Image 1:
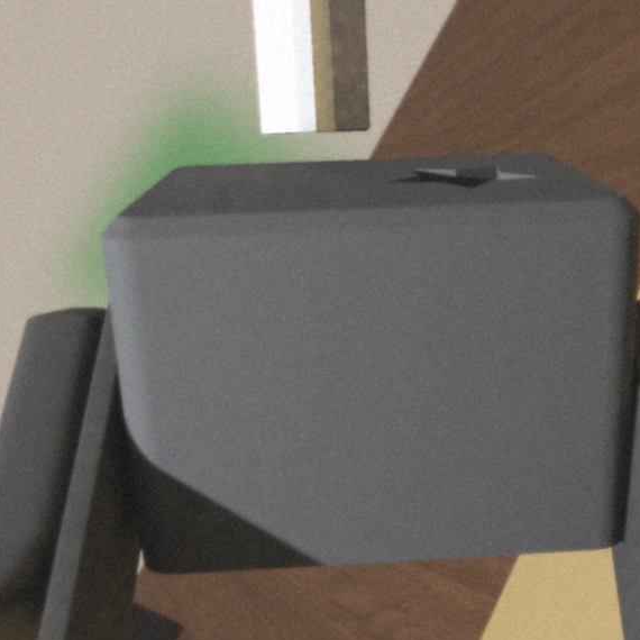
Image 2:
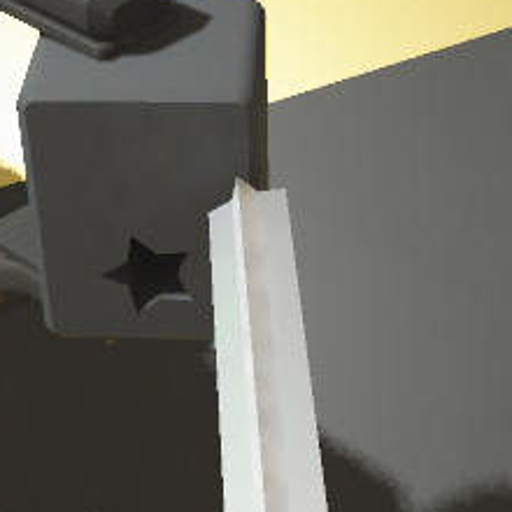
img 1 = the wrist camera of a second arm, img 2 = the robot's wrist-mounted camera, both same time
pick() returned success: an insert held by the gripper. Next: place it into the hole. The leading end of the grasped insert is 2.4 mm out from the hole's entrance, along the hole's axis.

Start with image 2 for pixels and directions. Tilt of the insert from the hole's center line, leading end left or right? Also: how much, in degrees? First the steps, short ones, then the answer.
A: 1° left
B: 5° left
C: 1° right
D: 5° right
Leading end at (251, 210)
30 mm back along its center line: (266, 371)
If it were straight, that would be at (237, 372)
The difference has a component of 27.9 px right
At about 10.01 px/mm, that's 27.9 / 10.01 = 2.8 mm
Its tail end leans asin(2.8 / 30) = 5° that way, so its leading end points left
Answer: B
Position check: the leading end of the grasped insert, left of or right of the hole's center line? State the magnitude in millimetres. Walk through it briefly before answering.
Leading end at (251, 210), hole at (150, 276)
Gap along the axis ≈ 2.4 mm
Pushed straight in, it lands at (252, 199)
Its miss has a component of 91.1 px right
Scale that way ≈ 8.44 px/mm
Offset = 91.1 / 8.44 = 10.8 mm
Answer: Right, 10.8 mm
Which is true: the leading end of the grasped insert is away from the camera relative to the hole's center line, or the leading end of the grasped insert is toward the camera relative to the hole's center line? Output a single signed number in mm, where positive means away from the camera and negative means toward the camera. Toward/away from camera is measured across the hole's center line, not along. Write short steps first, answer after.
Image 2: leading end at (251, 210), hole at (150, 276)
Image 1: leading end at (317, 132), hole at (461, 175)
Let g be the gap along the axis, d the offset away from image 2's camera, and s the offset to the right in image 2
s ≈ 10.8 mm
In image 2 it looks -9.5 mm out along the axis: 0.58 g + 0.81 d - 0.04 s = -9.5
In image 1 it looks 4.0 mm out along the axis: 0.99 g + 0.14 s = 4.0
Solving: g = 2.5 mm, d = -13.0 mm
Answer: -13.0
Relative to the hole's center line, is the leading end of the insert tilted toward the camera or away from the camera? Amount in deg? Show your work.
Leading end at (251, 210)
30 mm back along its center line: (266, 371)
If it were straight, that would be at (237, 372)
The difference has a component of 4.0 px toward the camera
At about 7.84 px/mm, that's 4.0 / 7.84 = 0.5 mm
Its tail end leans asin(0.5 / 30) = 1° that way, so its leading end points away from the camera
Answer: Away, 1°
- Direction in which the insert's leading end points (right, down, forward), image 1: [0.04, 0.97, 0.22]
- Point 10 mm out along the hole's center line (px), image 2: (142, 325)
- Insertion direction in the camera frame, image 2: [0.02, -0.64, 0.77]
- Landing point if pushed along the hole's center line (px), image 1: (318, 160)
